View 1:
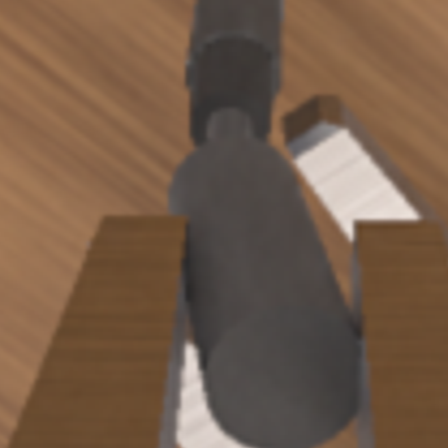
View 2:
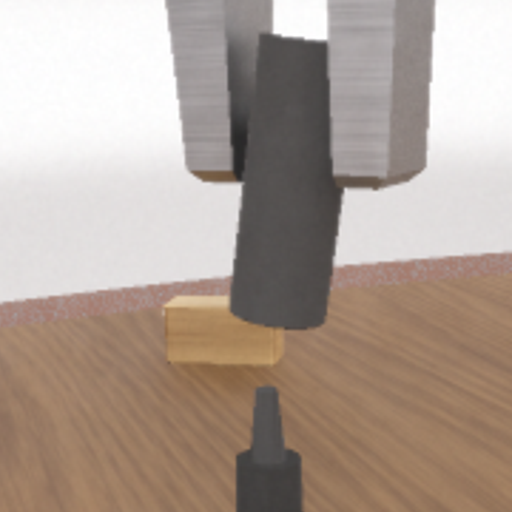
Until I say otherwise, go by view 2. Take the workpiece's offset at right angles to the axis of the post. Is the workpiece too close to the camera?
No.
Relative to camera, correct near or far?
Near
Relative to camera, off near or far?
Far
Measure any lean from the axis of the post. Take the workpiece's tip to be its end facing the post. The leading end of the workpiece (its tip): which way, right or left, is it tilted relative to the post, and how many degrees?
Left, 8.7°
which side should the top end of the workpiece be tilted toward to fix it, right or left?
left
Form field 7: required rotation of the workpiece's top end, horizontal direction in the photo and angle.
Left, 8.7°
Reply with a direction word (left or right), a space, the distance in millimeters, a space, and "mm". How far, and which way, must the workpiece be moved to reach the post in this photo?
left 2 mm
